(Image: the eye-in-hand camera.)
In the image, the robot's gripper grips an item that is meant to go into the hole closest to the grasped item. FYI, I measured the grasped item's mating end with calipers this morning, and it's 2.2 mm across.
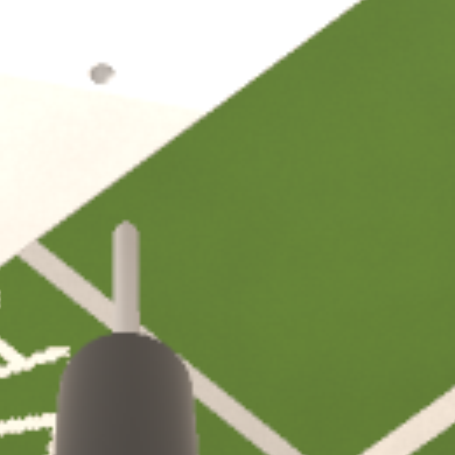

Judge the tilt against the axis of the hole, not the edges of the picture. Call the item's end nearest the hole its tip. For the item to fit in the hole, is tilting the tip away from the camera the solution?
No
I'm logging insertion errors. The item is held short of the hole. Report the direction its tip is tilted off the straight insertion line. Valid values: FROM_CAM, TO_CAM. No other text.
FROM_CAM
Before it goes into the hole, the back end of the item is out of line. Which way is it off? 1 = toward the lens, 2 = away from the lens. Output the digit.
1
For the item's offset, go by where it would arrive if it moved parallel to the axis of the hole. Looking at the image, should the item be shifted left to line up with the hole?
Yes
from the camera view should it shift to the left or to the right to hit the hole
to the left
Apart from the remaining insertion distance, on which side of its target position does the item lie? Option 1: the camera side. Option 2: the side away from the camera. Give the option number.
1
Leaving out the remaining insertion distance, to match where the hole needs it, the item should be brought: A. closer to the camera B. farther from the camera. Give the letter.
B
